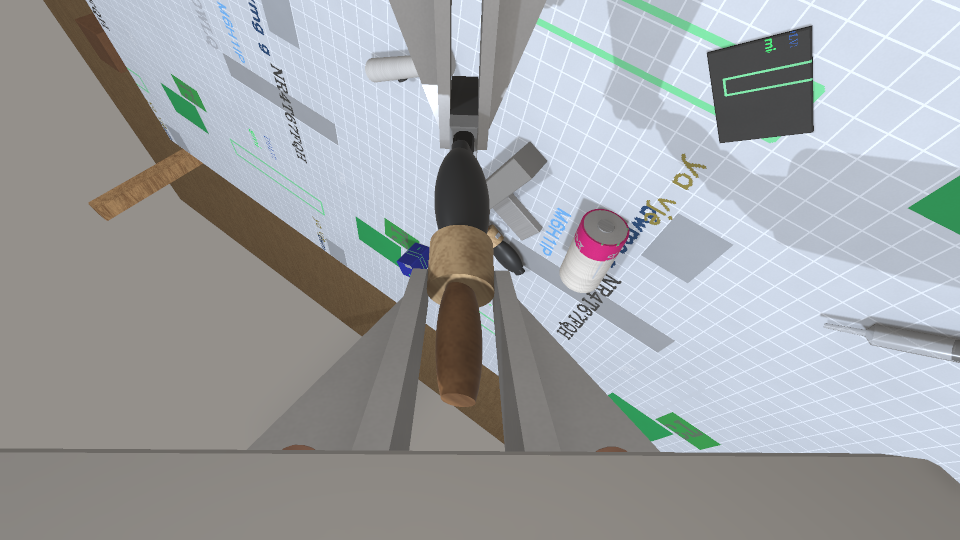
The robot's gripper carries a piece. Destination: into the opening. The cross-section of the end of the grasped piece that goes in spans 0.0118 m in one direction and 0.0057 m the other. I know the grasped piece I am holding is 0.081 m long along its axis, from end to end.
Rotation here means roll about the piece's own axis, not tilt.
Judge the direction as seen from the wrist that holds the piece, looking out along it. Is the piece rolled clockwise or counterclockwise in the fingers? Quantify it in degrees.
21.5° counterclockwise
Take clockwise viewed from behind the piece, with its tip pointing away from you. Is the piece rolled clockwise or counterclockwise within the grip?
counterclockwise
